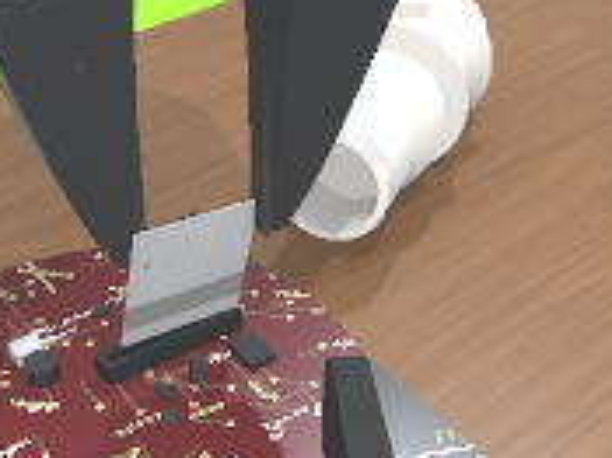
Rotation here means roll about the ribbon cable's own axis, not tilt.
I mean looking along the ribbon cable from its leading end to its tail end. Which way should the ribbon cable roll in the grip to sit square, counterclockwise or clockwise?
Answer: Counterclockwise
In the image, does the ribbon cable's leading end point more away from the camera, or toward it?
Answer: Away
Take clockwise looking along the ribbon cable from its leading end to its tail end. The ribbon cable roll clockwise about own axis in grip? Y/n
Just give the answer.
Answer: Yes
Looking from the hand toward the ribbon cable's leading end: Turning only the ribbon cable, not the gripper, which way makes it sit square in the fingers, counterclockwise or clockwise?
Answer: Clockwise
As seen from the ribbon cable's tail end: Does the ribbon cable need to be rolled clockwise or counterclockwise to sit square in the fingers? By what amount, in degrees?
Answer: 9 deg clockwise
